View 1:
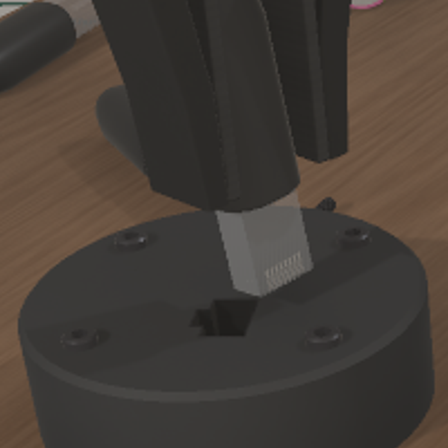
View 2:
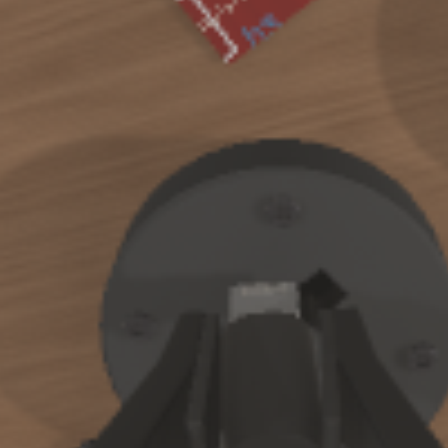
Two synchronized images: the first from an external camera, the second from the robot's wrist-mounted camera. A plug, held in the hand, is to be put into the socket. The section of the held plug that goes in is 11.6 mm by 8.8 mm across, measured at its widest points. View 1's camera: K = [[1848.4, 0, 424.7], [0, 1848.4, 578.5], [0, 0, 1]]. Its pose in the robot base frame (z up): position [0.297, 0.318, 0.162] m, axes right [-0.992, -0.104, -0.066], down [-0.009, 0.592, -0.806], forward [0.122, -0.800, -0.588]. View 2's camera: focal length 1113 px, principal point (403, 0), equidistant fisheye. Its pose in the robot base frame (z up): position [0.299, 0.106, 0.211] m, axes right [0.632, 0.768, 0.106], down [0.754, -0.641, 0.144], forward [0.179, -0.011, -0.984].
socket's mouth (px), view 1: (228, 317)
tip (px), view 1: (274, 279)
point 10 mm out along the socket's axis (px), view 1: (220, 262)
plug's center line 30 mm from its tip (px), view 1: (233, 103)
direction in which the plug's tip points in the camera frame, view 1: [0.16, 0.82, 0.54]
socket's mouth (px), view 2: (309, 302)
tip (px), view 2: (264, 299)
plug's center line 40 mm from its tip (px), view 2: (273, 429)
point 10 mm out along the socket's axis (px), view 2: (311, 324)
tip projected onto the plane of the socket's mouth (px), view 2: (264, 289)
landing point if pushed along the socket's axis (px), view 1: (277, 304)
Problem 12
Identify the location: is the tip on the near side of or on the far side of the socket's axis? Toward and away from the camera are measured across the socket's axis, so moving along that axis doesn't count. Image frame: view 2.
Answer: near side
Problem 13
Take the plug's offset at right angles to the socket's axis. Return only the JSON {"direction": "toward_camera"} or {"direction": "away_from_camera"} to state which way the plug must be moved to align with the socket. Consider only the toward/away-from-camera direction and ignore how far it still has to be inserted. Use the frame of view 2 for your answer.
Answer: {"direction": "away_from_camera"}
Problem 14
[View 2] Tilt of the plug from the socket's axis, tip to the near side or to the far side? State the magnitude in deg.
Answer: near side, 6°
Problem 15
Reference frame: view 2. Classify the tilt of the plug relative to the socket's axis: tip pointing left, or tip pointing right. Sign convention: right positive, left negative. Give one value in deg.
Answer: -2
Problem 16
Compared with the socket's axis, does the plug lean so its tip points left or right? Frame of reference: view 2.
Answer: left
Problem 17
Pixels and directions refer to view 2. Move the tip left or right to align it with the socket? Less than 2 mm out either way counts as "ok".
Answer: right
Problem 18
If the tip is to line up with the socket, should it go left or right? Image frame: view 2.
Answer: right
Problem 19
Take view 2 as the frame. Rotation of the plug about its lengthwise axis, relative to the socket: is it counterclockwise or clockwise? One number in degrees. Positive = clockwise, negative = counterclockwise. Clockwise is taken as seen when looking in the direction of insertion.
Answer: 39
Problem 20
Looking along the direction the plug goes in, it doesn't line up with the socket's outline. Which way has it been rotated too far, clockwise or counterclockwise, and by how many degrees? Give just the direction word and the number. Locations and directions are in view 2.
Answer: clockwise 39
